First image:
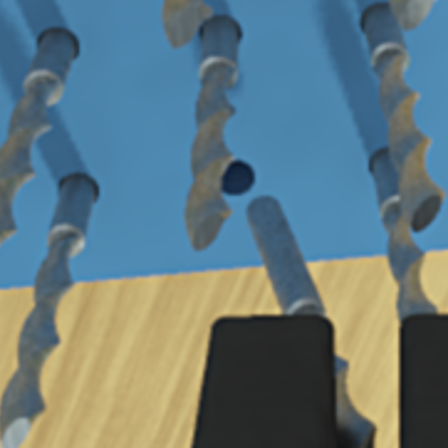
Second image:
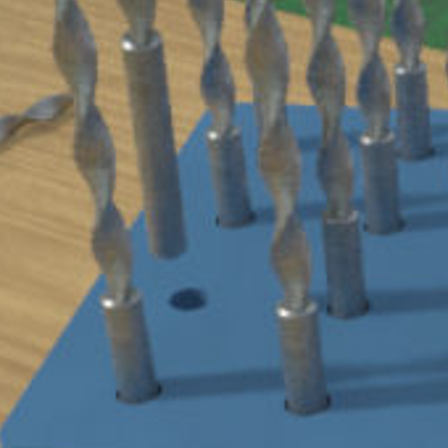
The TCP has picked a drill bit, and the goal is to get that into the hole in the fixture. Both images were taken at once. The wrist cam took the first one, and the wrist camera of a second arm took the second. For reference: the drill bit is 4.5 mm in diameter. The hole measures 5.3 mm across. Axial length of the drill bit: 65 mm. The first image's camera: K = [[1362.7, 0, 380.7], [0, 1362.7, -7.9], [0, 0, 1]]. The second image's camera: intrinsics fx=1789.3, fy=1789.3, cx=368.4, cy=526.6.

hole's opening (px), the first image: (234, 177)
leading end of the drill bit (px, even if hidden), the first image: (263, 210)
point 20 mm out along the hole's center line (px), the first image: (232, 257)
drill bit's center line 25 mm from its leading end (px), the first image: (299, 301)
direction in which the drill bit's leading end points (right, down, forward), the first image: [-0.24, -0.23, 0.94]
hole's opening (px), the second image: (190, 299)
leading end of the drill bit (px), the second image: (169, 249)
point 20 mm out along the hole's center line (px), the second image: (166, 152)
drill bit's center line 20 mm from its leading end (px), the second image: (150, 109)
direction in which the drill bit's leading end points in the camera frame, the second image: [0.02, 0.66, 0.75]
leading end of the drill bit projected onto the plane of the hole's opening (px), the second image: (179, 314)
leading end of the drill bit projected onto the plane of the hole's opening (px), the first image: (263, 176)
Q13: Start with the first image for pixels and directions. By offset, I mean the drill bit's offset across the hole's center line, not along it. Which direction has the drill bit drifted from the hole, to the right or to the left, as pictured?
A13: It has drifted to the right.
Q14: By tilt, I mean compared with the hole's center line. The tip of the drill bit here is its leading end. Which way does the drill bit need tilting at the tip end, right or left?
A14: Right
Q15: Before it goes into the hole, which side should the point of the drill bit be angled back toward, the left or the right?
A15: It should be angled back toward the right.
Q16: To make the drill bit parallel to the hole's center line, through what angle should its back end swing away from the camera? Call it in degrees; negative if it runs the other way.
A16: 6
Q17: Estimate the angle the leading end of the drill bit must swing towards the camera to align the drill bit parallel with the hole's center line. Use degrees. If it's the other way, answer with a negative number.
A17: 6
